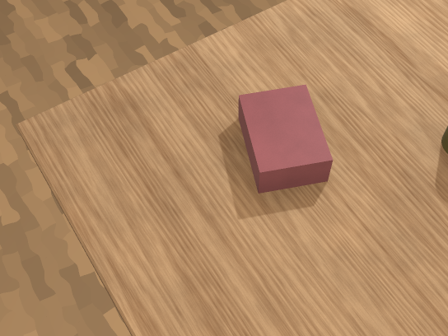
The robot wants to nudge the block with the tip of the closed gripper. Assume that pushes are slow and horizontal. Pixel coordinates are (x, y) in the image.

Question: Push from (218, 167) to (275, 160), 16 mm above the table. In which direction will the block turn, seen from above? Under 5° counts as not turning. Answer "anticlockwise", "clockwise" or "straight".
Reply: anticlockwise
